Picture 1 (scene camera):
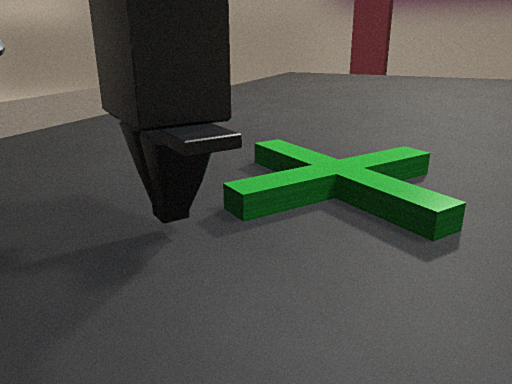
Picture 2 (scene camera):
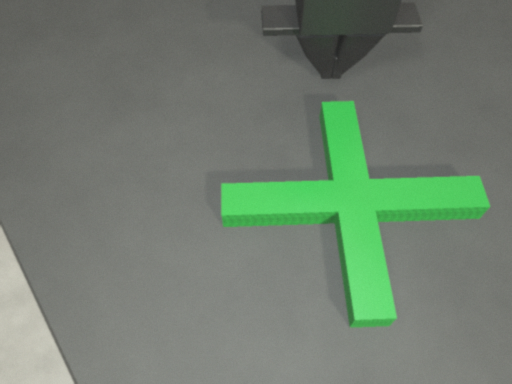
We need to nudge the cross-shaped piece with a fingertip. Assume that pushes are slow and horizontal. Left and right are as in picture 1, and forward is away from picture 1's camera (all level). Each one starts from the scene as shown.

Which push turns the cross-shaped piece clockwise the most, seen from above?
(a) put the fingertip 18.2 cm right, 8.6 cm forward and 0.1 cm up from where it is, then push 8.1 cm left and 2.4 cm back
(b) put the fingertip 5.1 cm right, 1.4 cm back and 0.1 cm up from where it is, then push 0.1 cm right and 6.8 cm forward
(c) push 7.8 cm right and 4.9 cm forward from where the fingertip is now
(b)

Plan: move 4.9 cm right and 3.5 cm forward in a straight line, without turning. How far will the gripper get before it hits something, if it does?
About 2.9 cm

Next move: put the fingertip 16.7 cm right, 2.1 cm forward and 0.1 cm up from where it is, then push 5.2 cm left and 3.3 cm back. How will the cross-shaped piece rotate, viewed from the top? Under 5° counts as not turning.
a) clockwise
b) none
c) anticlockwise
a

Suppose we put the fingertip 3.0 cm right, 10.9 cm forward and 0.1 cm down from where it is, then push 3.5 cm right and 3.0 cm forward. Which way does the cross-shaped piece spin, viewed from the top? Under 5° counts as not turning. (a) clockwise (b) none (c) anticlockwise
a

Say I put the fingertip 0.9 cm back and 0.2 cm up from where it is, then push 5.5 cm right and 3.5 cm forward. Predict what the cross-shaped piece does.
It slides along with almost no turn.

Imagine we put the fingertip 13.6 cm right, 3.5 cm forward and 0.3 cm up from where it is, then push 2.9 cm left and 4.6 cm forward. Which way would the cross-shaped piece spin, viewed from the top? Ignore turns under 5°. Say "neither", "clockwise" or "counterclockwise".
counterclockwise

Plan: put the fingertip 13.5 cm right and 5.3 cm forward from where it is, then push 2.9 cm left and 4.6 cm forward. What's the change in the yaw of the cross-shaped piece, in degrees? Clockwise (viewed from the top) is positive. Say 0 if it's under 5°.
-31

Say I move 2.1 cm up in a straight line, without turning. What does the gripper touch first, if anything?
Nothing

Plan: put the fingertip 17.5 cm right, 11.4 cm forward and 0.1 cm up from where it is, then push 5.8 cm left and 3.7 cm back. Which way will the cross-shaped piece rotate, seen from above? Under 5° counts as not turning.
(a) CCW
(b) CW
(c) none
c

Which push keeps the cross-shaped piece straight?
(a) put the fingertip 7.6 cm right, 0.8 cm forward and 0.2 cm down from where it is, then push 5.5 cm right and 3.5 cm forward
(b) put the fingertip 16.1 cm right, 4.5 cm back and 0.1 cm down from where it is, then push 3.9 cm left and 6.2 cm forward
(b)

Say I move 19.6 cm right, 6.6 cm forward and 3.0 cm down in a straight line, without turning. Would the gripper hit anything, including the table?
Yes.

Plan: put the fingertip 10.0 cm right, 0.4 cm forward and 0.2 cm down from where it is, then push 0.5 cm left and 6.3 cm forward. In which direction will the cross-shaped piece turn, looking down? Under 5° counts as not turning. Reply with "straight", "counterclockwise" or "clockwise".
straight

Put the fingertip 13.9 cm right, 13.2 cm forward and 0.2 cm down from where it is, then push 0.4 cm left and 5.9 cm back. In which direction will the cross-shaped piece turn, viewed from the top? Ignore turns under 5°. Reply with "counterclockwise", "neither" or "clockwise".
clockwise

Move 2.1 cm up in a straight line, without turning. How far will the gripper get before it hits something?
All the way

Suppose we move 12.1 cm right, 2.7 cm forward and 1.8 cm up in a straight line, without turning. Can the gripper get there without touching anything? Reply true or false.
false

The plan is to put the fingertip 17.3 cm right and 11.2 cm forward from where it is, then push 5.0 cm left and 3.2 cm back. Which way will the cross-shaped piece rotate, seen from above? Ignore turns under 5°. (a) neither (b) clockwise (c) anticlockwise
a

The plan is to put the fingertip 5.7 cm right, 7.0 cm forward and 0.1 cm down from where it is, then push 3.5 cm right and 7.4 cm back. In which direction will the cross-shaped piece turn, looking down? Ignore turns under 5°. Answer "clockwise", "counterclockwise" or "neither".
counterclockwise

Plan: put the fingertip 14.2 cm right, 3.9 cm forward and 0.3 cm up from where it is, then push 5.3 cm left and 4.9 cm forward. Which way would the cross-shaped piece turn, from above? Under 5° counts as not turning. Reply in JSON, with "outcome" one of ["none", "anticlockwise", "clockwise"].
{"outcome": "anticlockwise"}
